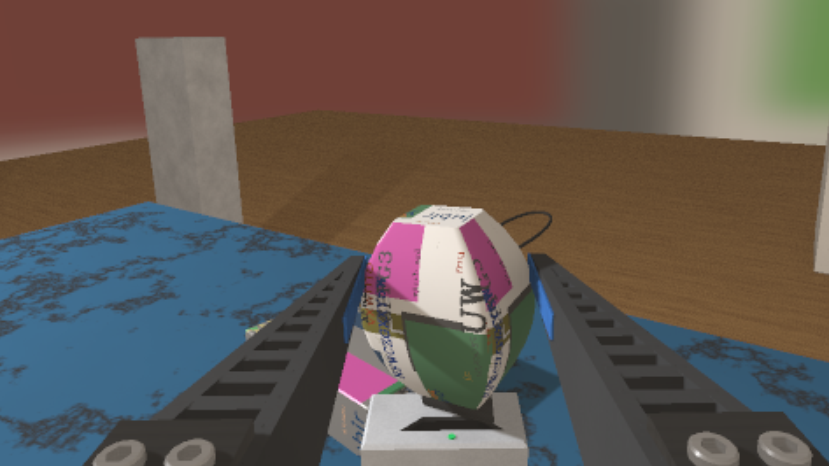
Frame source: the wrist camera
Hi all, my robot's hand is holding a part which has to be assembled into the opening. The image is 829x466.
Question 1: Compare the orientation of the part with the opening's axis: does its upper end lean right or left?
Left

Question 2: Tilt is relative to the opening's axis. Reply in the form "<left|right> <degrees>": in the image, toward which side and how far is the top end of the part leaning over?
left 5

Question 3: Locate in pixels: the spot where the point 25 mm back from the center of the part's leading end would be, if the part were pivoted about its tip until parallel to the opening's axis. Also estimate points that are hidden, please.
[459, 332]

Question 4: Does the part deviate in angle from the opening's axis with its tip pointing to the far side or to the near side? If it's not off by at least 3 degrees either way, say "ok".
ok

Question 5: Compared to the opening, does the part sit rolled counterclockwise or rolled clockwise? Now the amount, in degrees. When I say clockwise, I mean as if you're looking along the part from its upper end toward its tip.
30 degrees clockwise

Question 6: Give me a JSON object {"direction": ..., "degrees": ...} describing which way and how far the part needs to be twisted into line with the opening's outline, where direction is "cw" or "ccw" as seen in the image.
{"direction": "ccw", "degrees": 30}

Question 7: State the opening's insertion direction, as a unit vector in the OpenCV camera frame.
[0.02, 0.98, 0.22]

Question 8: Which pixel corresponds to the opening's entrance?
[451, 423]

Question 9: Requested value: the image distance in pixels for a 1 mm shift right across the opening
3.5

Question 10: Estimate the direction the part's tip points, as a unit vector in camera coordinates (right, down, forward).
[0.10, 0.97, 0.22]

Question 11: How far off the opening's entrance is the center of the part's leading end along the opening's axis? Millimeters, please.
1.0 mm

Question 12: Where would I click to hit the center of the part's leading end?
[460, 411]

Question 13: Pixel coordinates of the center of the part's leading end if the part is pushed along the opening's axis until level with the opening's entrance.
[460, 414]

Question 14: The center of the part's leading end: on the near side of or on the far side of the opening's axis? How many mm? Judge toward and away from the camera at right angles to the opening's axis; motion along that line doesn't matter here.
4.0 mm to the far side

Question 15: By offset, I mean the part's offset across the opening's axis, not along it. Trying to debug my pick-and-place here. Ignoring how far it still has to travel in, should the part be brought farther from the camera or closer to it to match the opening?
Closer
